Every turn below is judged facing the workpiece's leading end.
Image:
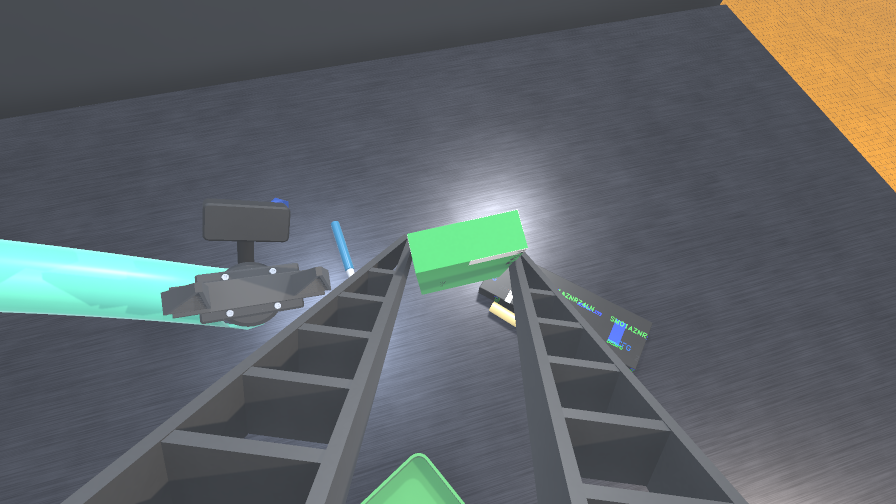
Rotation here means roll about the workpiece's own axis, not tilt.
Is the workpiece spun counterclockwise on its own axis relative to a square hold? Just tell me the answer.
No

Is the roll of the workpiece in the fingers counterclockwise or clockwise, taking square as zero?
Clockwise
